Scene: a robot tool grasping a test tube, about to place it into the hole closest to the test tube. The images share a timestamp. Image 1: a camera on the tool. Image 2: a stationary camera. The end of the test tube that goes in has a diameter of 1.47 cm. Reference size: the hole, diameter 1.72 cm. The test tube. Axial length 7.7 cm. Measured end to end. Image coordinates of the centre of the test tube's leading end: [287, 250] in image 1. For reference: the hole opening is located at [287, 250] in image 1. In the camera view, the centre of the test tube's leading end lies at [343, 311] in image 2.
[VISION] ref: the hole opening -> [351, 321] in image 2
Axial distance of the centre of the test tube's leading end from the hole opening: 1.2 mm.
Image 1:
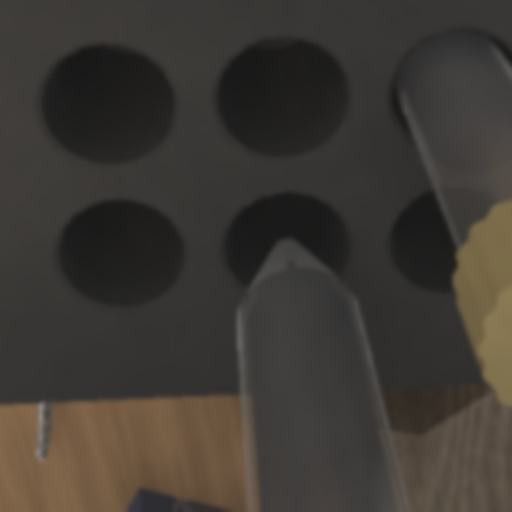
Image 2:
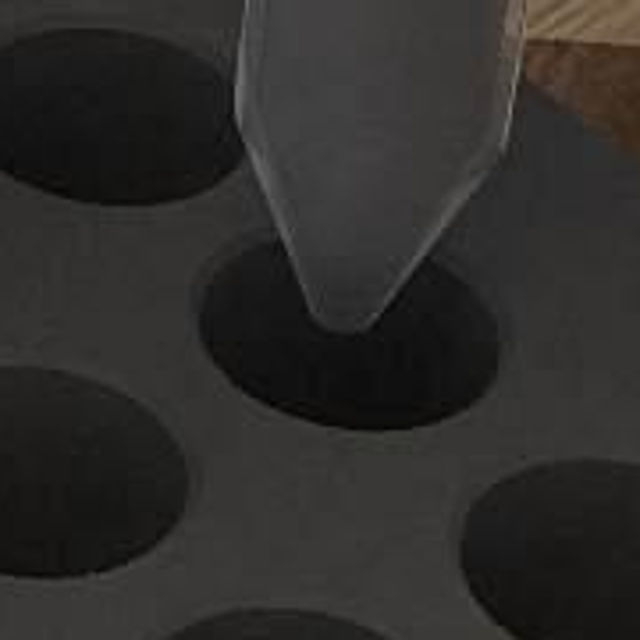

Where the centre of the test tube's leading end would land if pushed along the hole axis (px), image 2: [340, 328]
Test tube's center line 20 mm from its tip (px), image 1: [304, 362]
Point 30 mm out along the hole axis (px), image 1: [306, 437]
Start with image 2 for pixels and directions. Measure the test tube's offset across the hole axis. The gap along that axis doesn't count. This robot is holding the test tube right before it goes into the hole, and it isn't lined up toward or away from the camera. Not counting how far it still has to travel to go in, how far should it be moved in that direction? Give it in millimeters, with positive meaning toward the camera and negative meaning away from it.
-0.7 mm
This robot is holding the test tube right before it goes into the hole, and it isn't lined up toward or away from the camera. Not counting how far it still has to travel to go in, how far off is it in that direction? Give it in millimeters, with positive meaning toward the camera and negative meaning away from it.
+0.7 mm
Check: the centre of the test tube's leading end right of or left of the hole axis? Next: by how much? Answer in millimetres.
0.5 mm left
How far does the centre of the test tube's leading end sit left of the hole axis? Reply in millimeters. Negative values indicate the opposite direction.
0.5
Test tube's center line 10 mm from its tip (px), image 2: [364, 165]
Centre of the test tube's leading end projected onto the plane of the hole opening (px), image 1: [286, 245]
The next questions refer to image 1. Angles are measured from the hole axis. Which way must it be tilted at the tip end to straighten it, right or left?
right
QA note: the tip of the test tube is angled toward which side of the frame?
Left
